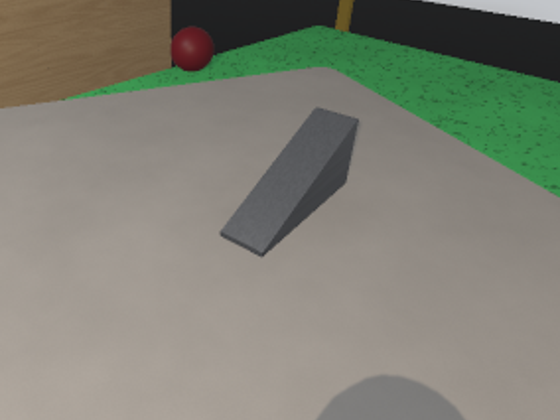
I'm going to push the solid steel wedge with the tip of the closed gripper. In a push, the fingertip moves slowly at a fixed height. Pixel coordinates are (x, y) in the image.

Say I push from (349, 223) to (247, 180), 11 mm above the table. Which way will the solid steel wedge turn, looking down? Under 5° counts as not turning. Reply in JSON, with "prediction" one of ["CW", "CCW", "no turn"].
{"prediction": "CW"}
